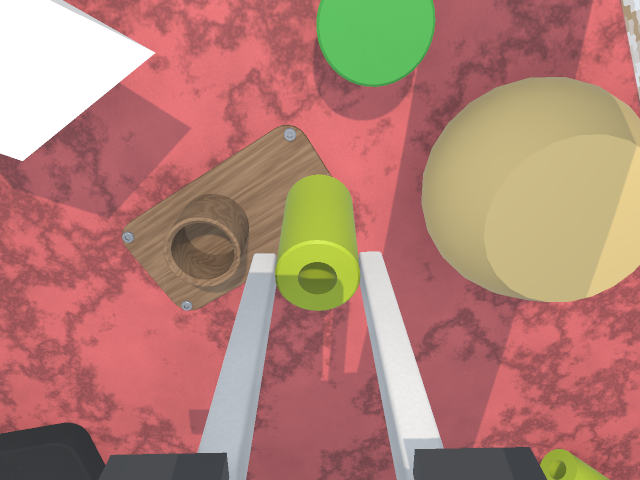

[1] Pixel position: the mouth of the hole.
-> (202, 253)

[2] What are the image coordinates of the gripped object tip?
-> (319, 205)

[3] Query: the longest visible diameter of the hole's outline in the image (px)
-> 65 px

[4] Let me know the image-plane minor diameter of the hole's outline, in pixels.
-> 56 px

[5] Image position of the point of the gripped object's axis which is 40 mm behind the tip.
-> (317, 260)

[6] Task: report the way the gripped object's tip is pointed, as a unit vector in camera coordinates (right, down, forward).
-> [0.01, -0.50, 0.86]

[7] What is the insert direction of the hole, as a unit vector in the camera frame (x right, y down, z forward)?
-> [-0.01, -0.41, 0.91]

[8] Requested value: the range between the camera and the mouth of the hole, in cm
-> 22.1 cm

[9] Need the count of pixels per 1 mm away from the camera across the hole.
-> 2.0

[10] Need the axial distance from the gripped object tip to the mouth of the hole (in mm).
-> 13 mm

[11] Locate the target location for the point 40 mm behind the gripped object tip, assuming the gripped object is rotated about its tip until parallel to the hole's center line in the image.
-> (320, 248)

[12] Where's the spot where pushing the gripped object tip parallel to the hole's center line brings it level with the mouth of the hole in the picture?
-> (318, 194)

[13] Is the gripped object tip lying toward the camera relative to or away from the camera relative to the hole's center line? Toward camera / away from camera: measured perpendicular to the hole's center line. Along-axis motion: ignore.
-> toward

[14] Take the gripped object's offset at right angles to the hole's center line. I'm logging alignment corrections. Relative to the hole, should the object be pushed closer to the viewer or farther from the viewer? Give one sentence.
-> It should be pushed farther from the viewer.

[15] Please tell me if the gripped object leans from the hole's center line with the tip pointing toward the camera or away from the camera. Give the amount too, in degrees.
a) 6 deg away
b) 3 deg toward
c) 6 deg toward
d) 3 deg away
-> c

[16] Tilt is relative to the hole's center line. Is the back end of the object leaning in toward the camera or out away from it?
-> away
